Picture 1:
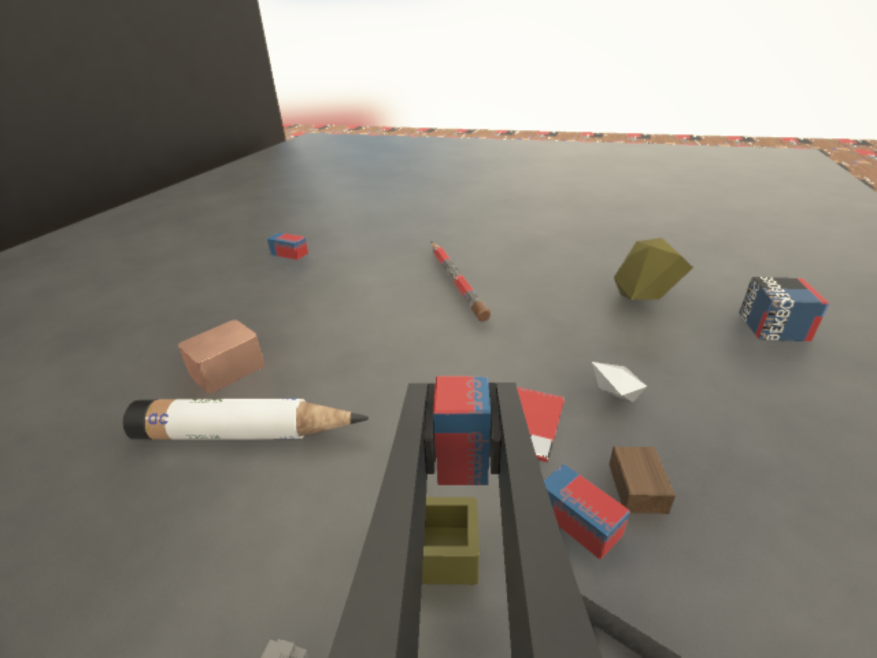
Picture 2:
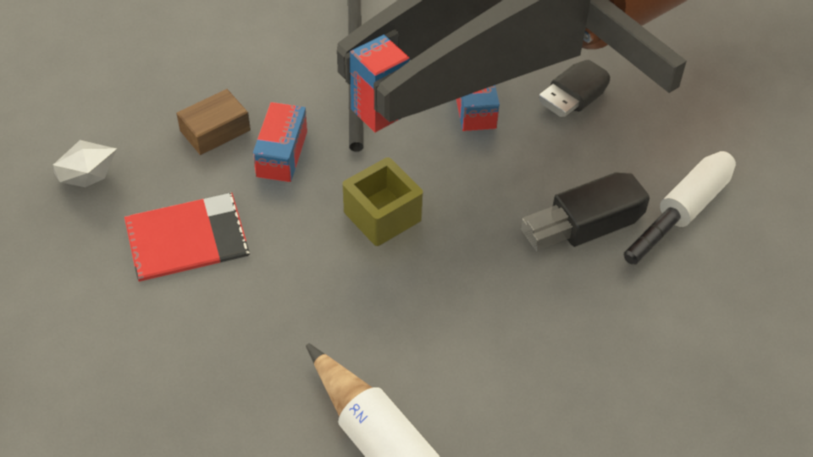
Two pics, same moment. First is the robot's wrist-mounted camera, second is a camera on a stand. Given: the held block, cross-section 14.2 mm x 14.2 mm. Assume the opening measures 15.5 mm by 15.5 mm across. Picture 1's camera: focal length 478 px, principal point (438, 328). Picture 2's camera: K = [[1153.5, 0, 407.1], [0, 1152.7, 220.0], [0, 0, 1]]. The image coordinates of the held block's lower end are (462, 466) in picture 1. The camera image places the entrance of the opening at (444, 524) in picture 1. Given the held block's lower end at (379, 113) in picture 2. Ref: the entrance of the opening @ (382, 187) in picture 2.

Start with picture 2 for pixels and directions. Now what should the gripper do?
Move the held block 1 mm to the right and 7 mm nearer to the camera. Then push it straight in.
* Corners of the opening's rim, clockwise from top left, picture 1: (423, 504), (467, 505), (468, 546), (420, 545)
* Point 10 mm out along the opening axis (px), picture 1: (444, 505)
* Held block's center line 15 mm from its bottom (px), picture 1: (462, 429)
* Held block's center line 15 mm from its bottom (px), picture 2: (379, 82)
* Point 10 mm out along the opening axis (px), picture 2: (382, 169)
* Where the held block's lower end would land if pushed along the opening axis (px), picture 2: (379, 173)
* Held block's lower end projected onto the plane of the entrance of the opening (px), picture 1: (463, 533)

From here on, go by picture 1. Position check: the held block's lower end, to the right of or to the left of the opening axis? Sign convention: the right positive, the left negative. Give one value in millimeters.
6

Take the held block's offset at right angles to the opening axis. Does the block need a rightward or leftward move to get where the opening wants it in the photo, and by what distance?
Leftward, 6 mm

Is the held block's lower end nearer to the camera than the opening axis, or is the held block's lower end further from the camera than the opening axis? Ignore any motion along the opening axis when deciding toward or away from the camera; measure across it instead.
Nearer

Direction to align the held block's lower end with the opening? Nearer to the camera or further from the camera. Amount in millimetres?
Further, 3 mm
